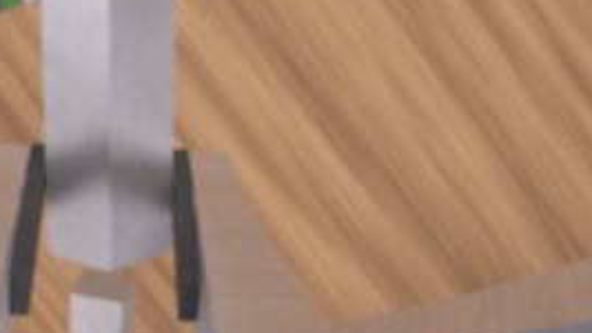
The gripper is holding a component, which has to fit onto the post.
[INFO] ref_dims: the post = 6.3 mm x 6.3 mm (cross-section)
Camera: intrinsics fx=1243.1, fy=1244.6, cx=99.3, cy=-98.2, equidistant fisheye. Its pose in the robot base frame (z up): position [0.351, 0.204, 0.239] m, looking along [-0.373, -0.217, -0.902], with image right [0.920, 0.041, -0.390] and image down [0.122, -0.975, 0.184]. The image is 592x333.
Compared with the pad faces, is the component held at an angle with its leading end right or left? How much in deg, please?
2° right

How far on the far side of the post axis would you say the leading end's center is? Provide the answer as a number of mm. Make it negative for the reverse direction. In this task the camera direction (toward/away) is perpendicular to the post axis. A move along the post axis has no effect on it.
1

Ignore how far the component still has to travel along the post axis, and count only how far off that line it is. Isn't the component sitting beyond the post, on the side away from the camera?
Yes

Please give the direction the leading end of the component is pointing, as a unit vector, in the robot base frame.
[0.02, -1.00, -0.08]

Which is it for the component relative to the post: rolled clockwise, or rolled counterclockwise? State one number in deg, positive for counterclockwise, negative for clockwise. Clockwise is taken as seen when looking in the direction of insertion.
-13

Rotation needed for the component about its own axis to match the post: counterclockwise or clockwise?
counterclockwise

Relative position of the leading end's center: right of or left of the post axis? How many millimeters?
0 mm

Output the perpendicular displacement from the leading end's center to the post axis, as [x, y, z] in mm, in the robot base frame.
[0.1, 0.0, 1.4]

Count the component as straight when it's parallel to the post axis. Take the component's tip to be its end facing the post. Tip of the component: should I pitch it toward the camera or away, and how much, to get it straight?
Toward, 2°

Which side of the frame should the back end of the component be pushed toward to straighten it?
Right

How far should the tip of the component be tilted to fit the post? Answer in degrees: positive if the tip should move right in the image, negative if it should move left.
-2°

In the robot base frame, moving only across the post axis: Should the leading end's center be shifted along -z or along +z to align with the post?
+z

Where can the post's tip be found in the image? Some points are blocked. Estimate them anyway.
[103, 284]

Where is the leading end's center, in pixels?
[109, 236]

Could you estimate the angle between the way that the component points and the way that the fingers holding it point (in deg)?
88

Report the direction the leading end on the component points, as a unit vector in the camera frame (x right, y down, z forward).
[0.01, 0.96, 0.28]

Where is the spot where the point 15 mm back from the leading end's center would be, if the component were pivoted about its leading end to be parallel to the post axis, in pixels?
[113, 115]

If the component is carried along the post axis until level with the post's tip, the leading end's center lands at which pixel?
[107, 278]
